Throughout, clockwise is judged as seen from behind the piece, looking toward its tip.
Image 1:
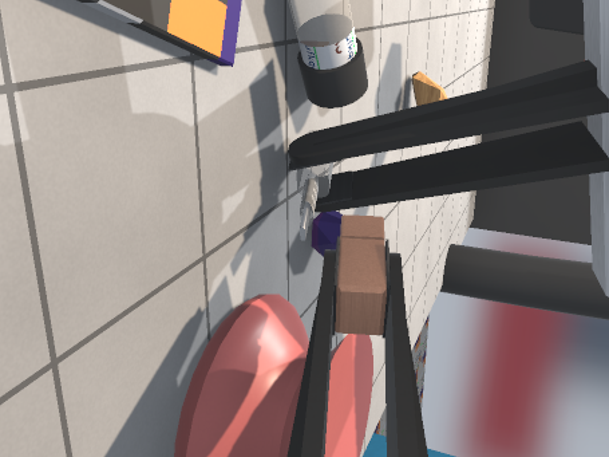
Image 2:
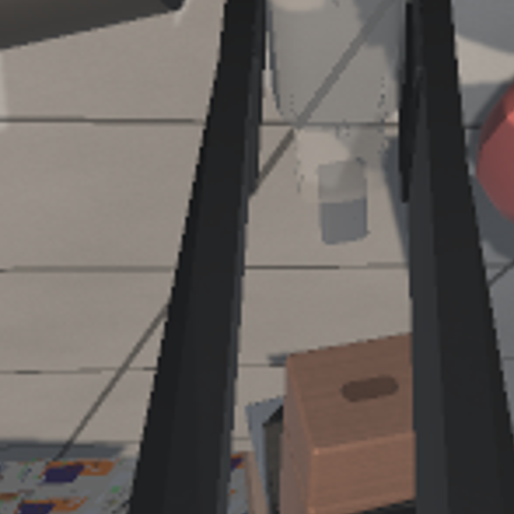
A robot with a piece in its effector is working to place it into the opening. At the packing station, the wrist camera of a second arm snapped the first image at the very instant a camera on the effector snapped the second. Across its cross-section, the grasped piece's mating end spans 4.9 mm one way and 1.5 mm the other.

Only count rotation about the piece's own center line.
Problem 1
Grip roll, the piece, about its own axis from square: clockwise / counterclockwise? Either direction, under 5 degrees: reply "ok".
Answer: counterclockwise
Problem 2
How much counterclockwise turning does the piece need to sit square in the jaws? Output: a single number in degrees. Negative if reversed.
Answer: -13.2
